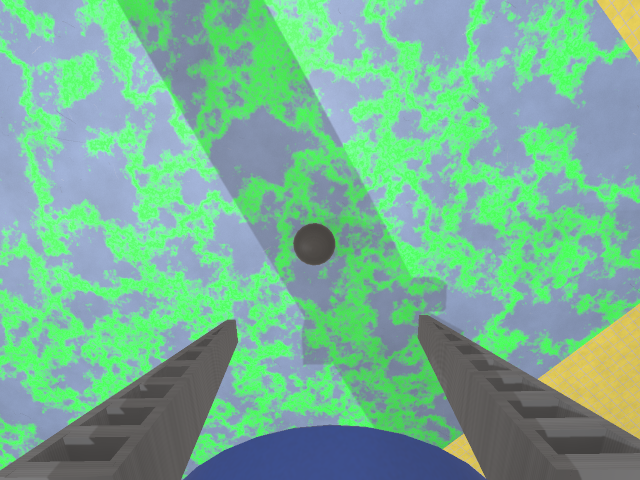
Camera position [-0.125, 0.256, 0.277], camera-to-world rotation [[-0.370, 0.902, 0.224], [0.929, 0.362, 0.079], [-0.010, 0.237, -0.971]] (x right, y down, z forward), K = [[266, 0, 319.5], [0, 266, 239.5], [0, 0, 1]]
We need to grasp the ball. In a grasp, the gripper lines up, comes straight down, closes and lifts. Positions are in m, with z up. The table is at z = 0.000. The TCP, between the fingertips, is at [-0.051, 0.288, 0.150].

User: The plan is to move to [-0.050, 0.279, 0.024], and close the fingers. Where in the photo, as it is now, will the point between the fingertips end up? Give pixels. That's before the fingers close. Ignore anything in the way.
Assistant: [315, 255]

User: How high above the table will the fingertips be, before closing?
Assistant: 0.024 m

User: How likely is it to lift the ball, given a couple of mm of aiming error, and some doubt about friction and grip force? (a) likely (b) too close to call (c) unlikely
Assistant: a

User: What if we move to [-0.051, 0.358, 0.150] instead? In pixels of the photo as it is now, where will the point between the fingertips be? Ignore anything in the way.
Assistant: [443, 370]

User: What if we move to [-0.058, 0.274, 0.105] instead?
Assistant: [311, 277]
